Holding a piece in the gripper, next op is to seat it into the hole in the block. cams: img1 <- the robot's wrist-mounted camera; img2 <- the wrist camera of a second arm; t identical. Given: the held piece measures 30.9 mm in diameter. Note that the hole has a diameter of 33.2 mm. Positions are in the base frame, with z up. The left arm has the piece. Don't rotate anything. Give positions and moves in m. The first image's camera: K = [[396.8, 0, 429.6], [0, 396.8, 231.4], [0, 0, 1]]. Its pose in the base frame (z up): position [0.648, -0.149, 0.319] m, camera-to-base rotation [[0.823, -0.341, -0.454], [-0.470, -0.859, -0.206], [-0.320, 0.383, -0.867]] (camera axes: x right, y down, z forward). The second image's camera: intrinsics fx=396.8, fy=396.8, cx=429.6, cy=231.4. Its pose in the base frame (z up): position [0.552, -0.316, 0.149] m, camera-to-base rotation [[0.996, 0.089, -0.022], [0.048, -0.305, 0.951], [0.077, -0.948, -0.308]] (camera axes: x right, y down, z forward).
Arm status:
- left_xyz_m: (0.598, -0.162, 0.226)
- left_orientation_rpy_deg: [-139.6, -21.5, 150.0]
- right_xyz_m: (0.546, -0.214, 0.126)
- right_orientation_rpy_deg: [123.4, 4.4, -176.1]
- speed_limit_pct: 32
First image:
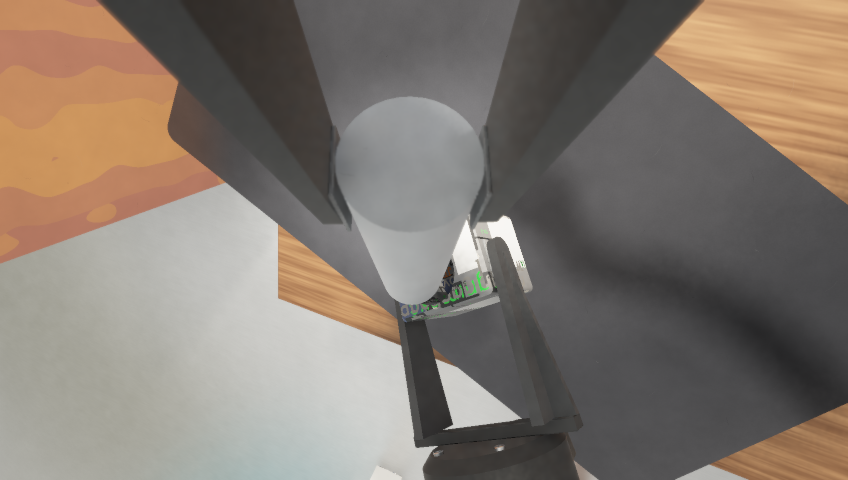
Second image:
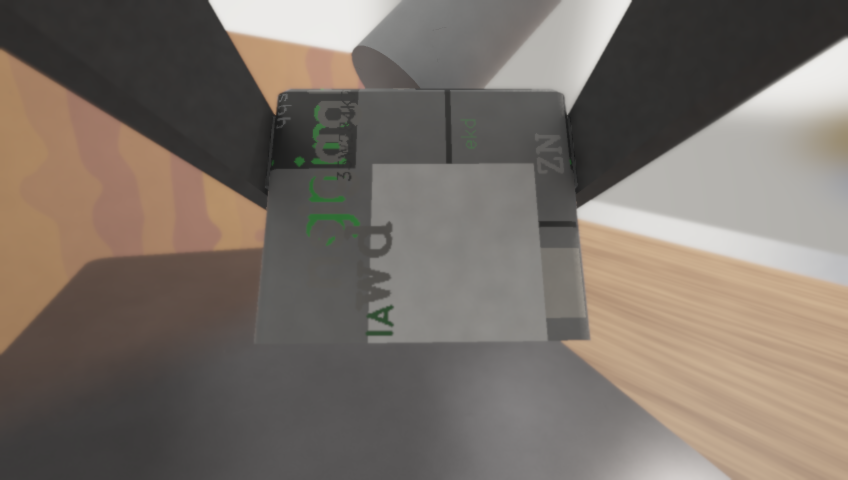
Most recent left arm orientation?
[-139.6, -21.5, 150.0]
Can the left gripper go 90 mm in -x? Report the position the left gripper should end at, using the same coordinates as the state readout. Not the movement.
(0.508, -0.162, 0.226)
